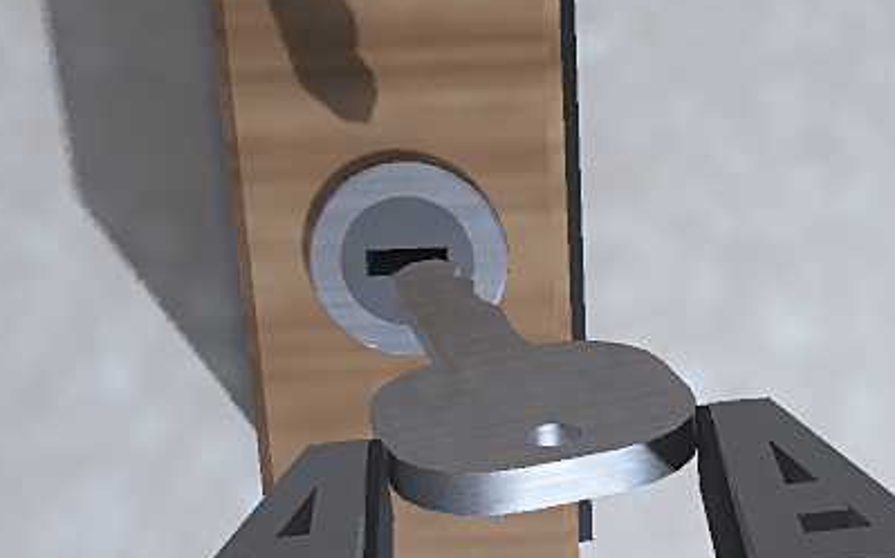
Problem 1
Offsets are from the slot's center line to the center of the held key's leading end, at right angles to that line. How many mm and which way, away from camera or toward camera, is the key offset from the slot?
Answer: 2.9 mm toward the camera.

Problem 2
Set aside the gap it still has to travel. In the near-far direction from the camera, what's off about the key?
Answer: It's too near the camera.

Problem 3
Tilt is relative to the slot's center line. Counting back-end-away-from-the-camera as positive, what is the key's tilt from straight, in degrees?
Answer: -4.1 degrees

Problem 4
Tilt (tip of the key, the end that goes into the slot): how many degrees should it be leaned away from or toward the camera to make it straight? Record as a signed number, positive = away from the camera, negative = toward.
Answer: -4.1°

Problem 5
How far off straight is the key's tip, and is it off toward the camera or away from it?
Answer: 4.1°, away from the camera

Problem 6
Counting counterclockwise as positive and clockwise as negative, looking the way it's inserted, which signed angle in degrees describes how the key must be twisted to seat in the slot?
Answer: -3.2°

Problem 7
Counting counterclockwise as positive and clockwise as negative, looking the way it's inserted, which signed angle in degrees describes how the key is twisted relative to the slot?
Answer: 3.2°

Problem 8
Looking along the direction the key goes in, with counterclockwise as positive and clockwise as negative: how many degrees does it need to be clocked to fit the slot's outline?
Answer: -3.2°

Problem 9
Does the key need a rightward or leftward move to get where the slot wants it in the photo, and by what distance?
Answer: Leftward, 2.0 mm

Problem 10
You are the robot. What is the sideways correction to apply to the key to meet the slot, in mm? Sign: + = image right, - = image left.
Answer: -2.0 mm

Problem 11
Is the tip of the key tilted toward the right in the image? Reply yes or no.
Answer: no

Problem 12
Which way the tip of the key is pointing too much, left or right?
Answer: It points too much to the left.
